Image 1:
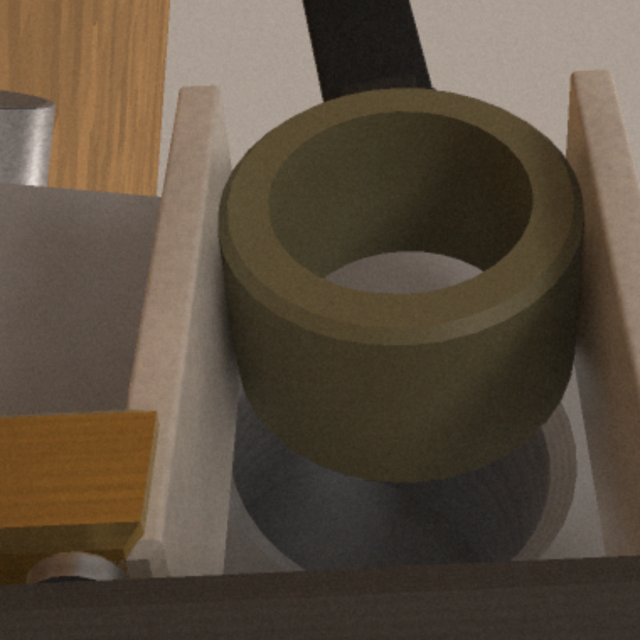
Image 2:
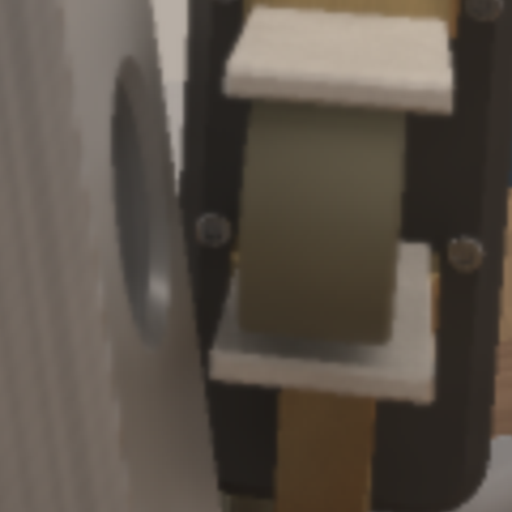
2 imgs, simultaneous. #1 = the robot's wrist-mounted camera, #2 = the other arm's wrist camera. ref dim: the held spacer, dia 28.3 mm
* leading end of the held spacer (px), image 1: [406, 338]
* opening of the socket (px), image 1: [395, 433]
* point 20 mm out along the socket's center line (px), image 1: [431, 280]
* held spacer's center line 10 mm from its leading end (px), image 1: [402, 254]
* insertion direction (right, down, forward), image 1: [-0.16, 0.79, 0.59]
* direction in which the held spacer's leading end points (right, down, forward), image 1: [0.02, 0.81, 0.59]
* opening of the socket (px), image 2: [142, 201]
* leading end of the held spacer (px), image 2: [251, 200]
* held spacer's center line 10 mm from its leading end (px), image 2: [340, 209]
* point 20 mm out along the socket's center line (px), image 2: [318, 186]
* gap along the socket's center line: 12 mm
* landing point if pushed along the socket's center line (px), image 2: [142, 210]
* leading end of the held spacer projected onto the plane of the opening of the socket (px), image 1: [385, 429]
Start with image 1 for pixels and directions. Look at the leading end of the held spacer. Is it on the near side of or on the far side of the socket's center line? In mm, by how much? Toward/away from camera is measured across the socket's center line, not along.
0 mm
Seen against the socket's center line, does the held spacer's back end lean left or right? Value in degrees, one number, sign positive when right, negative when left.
-10.2
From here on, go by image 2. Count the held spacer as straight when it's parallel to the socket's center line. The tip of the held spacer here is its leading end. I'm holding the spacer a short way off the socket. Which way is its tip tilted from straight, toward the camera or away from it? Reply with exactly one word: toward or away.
toward
